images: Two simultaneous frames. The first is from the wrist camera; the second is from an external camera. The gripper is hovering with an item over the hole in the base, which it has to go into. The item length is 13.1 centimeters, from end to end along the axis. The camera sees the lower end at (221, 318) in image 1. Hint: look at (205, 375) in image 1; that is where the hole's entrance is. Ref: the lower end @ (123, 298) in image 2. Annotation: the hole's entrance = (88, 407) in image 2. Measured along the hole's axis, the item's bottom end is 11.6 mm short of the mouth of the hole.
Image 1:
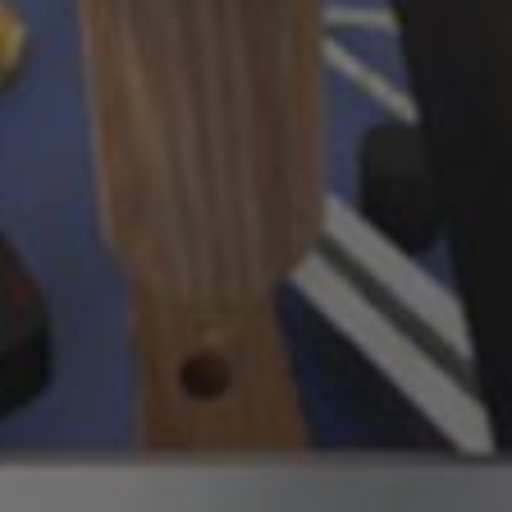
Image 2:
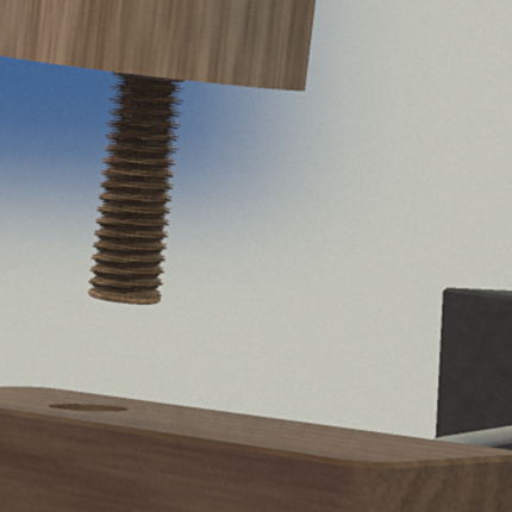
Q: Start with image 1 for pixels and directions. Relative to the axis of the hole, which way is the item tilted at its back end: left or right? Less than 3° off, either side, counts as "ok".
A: ok
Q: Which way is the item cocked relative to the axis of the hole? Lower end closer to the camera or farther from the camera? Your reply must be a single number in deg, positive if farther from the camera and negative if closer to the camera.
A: 7
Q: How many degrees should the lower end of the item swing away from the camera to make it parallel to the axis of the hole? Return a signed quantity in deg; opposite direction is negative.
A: -7
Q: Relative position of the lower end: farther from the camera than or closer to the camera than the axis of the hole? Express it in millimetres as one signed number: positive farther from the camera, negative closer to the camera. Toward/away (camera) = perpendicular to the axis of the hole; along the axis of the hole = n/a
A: -1.3
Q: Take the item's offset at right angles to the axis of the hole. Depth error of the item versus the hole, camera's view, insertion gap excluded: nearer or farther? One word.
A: nearer
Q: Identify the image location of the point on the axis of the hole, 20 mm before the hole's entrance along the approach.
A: (199, 264)
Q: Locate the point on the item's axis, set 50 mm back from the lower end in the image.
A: (204, 48)
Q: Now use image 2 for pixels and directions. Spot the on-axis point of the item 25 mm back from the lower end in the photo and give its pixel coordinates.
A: (150, 61)
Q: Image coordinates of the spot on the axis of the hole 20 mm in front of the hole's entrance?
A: (98, 217)
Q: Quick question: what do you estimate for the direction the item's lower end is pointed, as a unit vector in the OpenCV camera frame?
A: [-0.12, 0.99, 0.10]
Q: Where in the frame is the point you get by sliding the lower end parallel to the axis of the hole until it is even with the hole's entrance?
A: (118, 408)
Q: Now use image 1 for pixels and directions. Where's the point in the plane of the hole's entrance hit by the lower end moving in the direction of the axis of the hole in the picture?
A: (224, 381)
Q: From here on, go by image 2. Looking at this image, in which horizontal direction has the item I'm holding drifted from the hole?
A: To the right.
